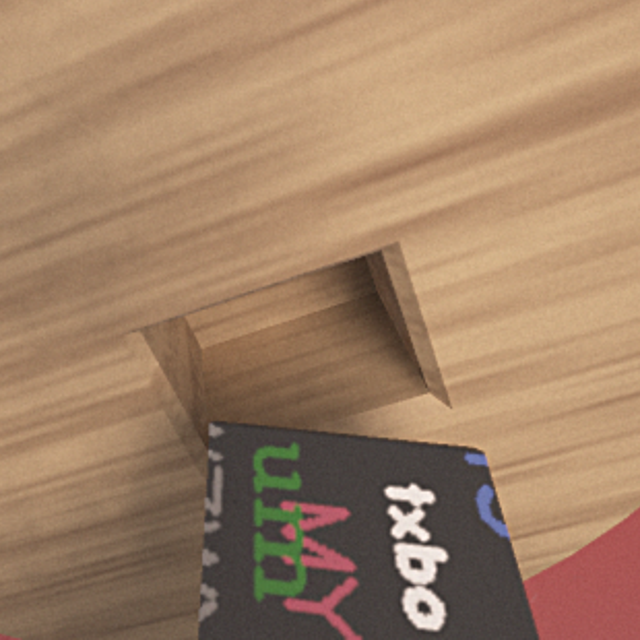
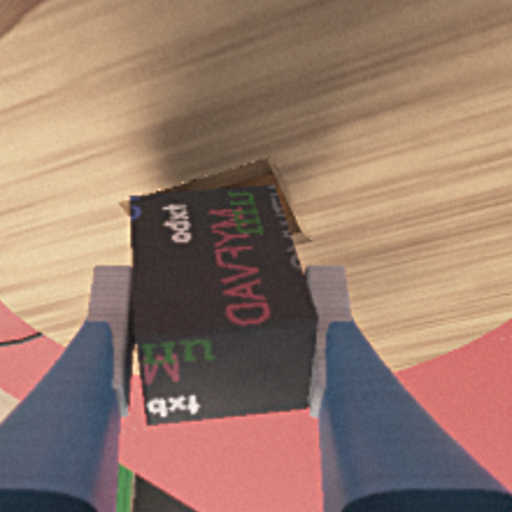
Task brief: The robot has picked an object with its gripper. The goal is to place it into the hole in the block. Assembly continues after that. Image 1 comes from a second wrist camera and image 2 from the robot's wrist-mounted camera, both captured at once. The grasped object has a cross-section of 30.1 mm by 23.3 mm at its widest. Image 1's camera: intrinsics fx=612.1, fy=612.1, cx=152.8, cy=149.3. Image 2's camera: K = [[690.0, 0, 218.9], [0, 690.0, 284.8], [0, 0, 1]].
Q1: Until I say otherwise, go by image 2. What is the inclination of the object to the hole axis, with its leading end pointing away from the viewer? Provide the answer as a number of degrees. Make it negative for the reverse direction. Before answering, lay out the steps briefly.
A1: Leading end at [203, 233]
30 mm back along its center line: [220, 329]
If it were straight, that would be at [201, 352]
The difference has a component of 19.0 px toward the viewer
At about 2.78 px/mm, that's 19.0 / 2.78 = 6.8 mm
Its back end leans asin(6.8 / 30) = 13° that way, so its leading end points away from the viewer
Answer: 13

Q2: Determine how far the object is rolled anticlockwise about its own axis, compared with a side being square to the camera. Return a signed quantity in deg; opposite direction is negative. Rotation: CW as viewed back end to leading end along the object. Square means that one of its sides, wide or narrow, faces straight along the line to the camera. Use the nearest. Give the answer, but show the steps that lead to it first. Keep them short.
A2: Across its leading end, its midline runs from [138, 238] to [267, 228]
Square to the camera, that would run from [139, 244] to [267, 222]
So it's rolled about 6° clockwise
Answer: -6

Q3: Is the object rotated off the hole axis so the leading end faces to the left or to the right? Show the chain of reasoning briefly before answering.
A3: Leading end at [203, 233]
30 mm back along its center line: [220, 329]
If it were straight, that would be at [201, 352]
The difference has a component of 18.5 px to the right
At about 5.31 px/mm, that's 18.5 / 5.31 = 3.5 mm
Its back end leans asin(3.5 / 30) = 7° that way, so its leading end points to the left
Answer: Left

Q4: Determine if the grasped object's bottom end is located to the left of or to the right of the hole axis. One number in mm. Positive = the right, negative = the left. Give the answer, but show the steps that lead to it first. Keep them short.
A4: Leading end at [203, 233], hole at [218, 222]
Gap along the axis ≈ 9.7 mm
Pushed straight in, it lands at [204, 200]
Its miss has a component of 15.0 px to the left
Scale that way ≈ 4.34 px/mm
Offset = 15.0 / 4.34 = 3.5 mm
Answer: -3.5

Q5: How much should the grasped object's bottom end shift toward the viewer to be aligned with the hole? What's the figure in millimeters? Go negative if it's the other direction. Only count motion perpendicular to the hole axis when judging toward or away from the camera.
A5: -7.5

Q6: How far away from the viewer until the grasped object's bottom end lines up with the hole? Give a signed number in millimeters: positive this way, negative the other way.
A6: 7.5

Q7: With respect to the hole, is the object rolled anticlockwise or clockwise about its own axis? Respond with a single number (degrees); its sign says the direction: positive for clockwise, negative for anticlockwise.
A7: 23
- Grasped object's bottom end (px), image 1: [328, 476]
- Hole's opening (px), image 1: [291, 373]
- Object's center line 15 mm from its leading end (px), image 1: [342, 621]
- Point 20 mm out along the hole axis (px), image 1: [327, 516]
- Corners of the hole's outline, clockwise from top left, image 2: [129, 205], [266, 165], [302, 238], [178, 270]
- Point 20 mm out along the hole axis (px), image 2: [218, 291]
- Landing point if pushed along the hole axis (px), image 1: [311, 413]

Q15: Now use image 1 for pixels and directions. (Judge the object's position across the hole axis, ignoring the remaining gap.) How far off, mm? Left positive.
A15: -1.2 mm

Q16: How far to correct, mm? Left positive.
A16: 1.2 mm
